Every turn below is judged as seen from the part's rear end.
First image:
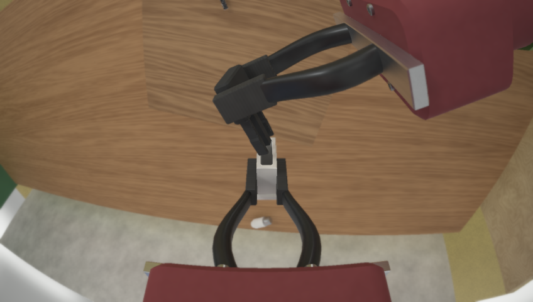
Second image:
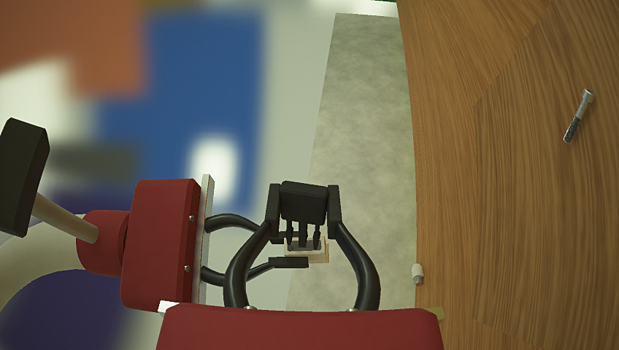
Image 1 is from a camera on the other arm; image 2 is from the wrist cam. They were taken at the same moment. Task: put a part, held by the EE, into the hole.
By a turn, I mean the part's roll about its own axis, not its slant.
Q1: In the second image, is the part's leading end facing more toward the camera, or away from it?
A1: away
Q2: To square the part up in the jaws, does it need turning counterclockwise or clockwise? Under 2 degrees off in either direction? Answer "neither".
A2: counterclockwise
